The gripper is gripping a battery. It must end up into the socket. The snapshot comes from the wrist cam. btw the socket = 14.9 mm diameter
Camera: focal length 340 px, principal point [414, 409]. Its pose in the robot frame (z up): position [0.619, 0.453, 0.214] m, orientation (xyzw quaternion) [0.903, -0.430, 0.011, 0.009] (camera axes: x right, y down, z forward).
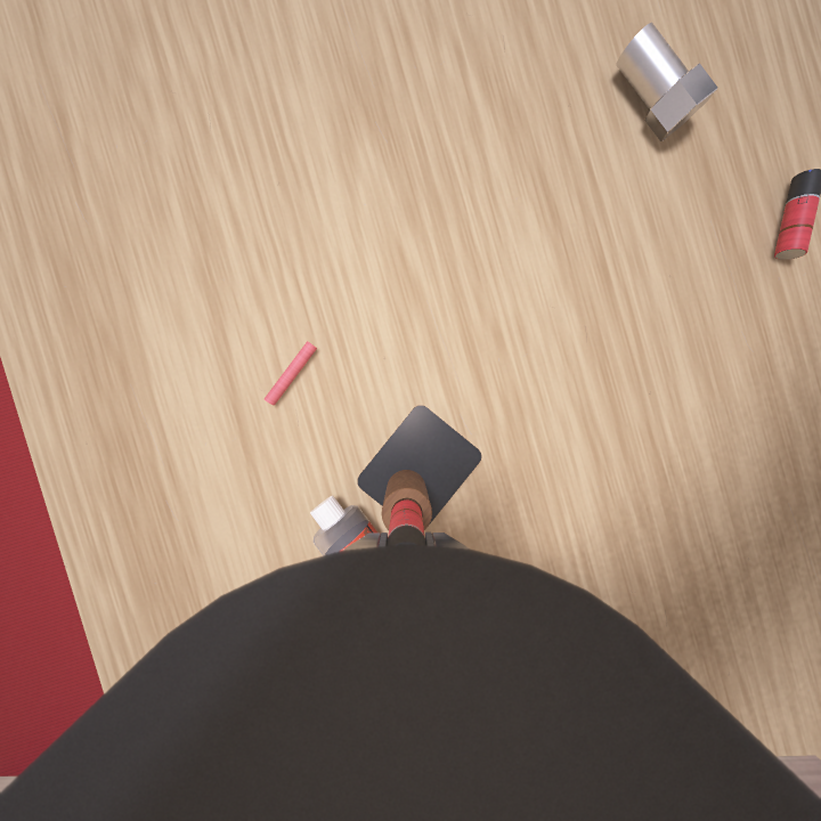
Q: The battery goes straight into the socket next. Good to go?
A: Yes. It's lined up and straight, so slide it straight in.
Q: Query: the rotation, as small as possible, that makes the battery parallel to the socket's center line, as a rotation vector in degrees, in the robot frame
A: [0, 0, 0]
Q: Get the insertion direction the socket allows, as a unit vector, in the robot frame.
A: [0.00, 0.00, -1.00]
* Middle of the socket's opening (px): [406, 513]
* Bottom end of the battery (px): [406, 514]
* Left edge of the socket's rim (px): [391, 513]
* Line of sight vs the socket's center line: 17.4°
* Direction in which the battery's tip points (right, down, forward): [-0.02, -0.01, 1.00]
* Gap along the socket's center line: 0.23 cm
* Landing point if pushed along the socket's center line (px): [406, 513]
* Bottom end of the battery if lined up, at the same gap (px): [406, 515]
